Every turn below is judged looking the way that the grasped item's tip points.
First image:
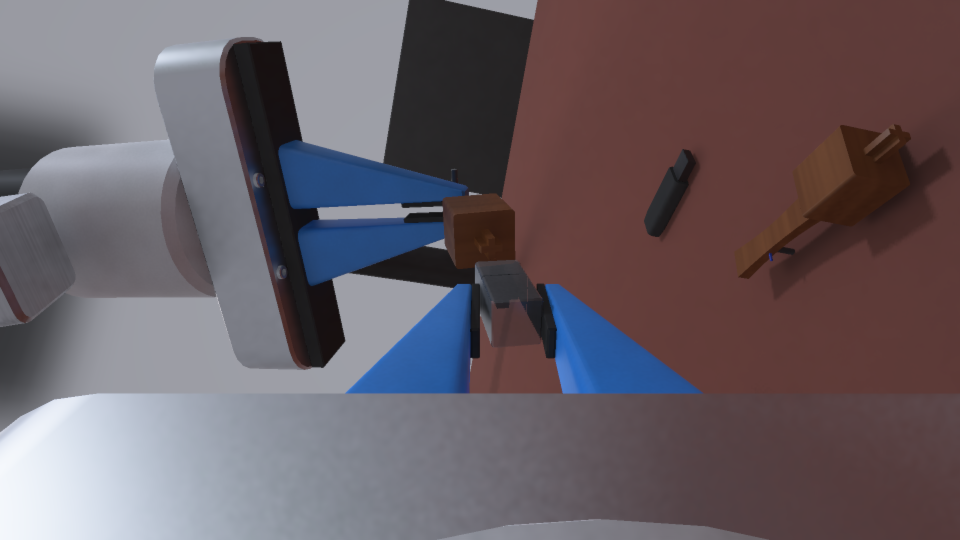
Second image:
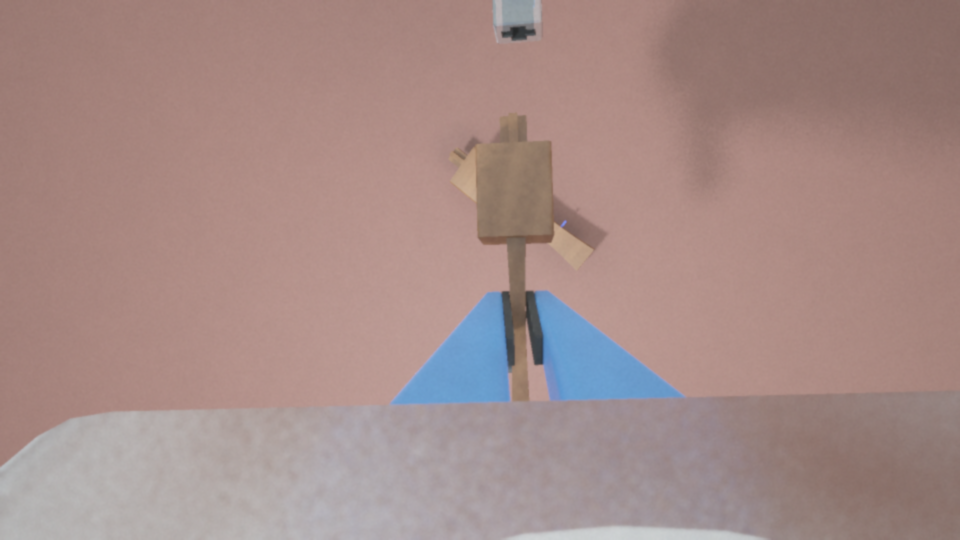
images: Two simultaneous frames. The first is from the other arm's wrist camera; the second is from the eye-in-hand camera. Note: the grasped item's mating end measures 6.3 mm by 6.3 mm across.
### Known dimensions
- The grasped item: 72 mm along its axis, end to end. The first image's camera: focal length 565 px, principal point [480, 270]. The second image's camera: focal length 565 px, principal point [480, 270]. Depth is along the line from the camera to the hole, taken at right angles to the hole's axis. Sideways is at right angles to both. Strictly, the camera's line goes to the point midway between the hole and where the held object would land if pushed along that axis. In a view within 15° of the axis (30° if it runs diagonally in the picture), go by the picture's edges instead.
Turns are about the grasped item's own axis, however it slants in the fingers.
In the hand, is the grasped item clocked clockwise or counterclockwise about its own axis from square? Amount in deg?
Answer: 4° counterclockwise

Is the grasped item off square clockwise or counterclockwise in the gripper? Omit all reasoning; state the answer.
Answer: counterclockwise

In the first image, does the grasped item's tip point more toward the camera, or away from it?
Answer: toward
